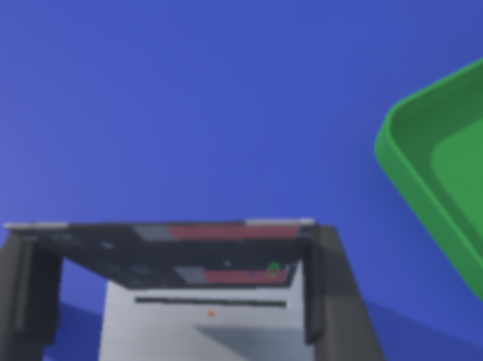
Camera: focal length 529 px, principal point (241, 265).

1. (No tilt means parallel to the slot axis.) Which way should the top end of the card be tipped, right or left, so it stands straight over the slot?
It should be tipped right.
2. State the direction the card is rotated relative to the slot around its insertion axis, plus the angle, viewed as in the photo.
counterclockwise, 1.9°
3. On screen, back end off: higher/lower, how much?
Lower, 7.9°
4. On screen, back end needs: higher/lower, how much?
Higher, 7.9°
